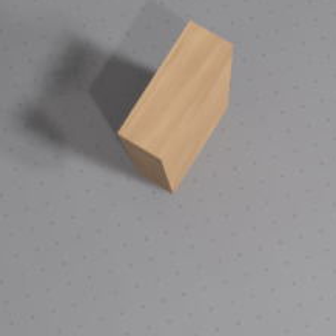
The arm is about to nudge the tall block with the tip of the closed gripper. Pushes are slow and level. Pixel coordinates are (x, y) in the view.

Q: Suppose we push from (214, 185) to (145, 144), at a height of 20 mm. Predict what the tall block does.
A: It slides, and turns clockwise by about 50° (seen from above).
